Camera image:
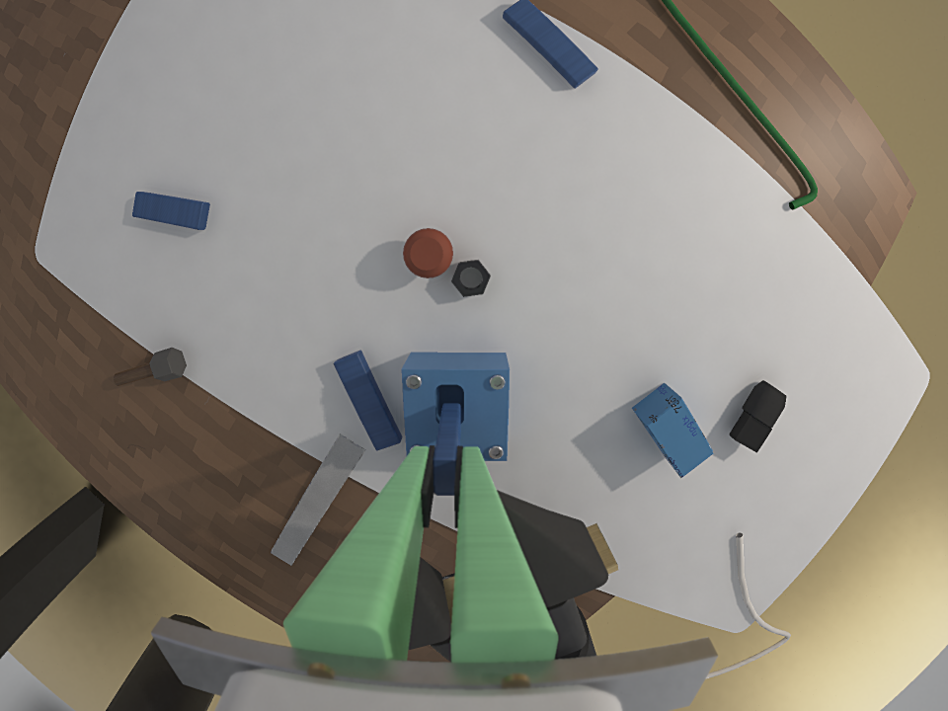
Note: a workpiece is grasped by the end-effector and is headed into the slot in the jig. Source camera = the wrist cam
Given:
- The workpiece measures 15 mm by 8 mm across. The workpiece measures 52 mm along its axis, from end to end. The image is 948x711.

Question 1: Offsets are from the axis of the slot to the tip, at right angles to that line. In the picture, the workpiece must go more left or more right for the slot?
More left

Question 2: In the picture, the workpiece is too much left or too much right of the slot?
Too much right

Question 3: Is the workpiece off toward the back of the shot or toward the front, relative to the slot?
Toward the back
